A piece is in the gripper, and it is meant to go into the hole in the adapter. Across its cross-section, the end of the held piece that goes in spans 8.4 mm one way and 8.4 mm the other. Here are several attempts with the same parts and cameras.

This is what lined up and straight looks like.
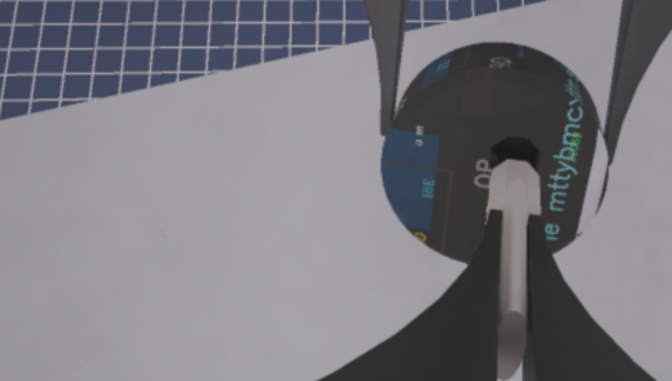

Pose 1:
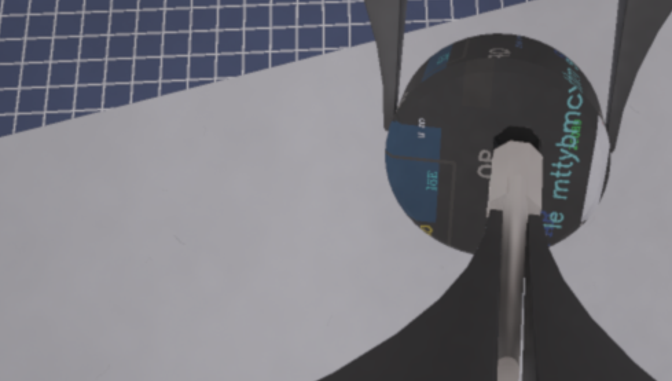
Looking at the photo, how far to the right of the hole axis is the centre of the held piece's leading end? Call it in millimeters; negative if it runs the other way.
0.1

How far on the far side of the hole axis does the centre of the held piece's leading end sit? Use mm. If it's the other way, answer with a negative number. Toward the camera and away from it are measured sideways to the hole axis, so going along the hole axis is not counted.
-3.1
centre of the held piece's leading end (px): (517, 159)
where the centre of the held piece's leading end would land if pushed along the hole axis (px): (517, 134)

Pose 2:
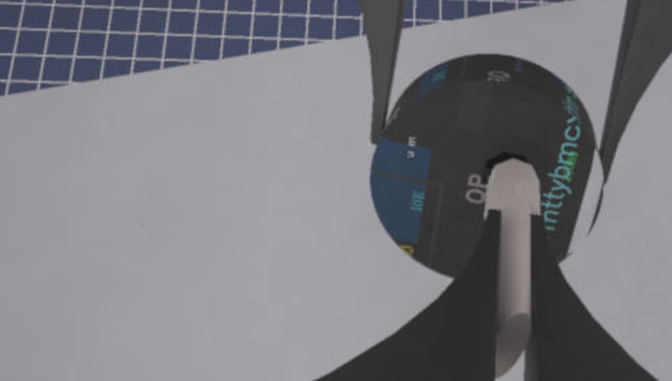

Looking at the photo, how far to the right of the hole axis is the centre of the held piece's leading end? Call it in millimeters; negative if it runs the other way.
1.0

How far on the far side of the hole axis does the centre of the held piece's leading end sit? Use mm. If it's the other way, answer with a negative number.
-1.2
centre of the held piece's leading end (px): (513, 180)
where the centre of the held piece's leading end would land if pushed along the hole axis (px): (513, 170)

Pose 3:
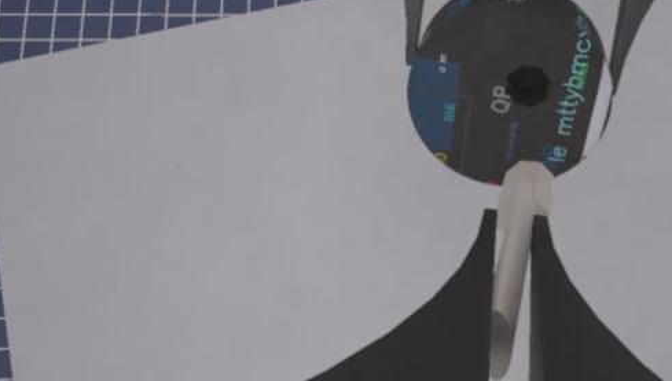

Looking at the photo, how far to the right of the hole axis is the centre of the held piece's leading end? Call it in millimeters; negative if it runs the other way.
0.6

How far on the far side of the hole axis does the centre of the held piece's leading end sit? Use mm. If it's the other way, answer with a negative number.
5.1
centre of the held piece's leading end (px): (530, 181)
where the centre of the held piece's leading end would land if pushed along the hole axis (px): (530, 108)

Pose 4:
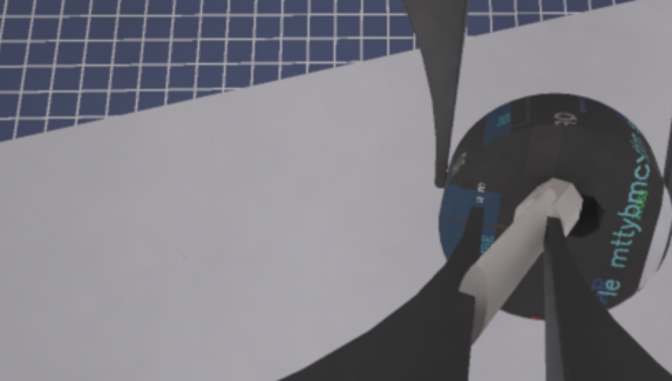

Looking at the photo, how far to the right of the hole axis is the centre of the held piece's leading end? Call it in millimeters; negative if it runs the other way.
-3.2

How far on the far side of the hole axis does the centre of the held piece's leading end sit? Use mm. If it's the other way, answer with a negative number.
-4.6
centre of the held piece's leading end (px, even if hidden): (558, 201)
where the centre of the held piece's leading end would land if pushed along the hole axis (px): (558, 196)

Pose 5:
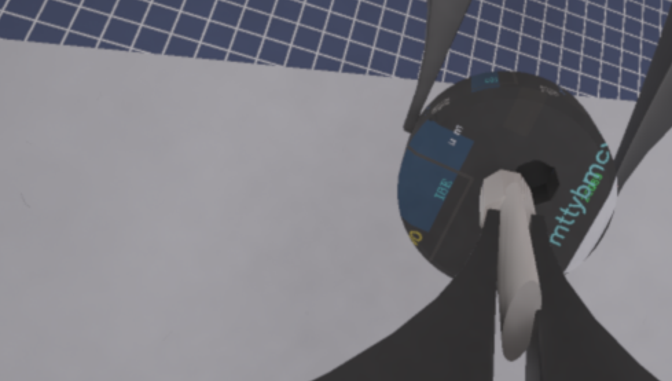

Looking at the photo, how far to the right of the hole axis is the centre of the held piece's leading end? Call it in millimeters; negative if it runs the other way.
-5.8

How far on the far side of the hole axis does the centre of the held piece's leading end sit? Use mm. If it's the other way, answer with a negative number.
-4.0
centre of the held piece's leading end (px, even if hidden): (504, 192)
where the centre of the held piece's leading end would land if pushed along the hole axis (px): (501, 170)

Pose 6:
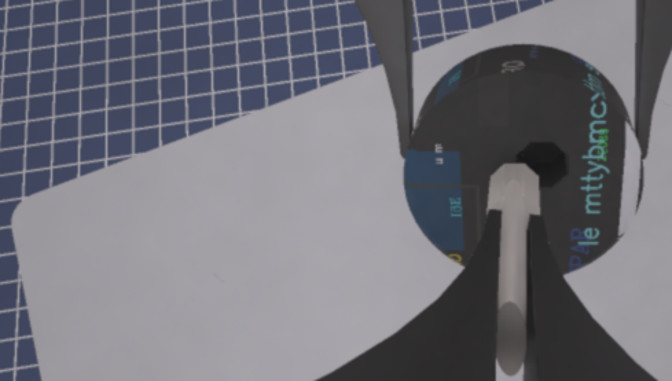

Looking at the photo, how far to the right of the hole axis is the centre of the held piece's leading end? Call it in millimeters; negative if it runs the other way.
-4.8

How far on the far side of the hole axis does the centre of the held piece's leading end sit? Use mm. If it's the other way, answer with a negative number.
2.9
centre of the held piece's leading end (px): (514, 184)
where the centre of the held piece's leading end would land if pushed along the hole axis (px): (514, 180)

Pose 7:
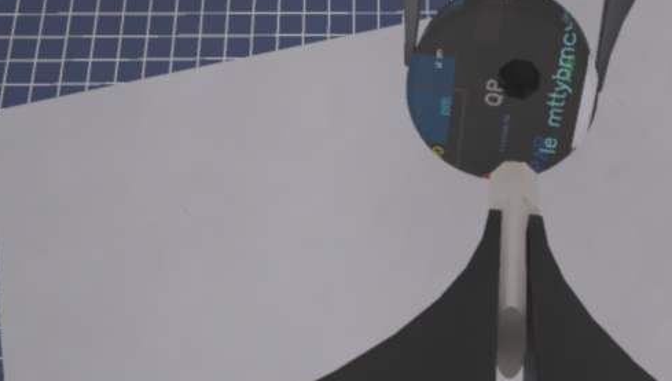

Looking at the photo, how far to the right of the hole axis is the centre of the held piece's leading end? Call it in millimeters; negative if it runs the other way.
-0.7

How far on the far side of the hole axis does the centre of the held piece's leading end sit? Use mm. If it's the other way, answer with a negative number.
5.7
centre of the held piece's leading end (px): (513, 182)
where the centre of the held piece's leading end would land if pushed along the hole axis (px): (515, 103)
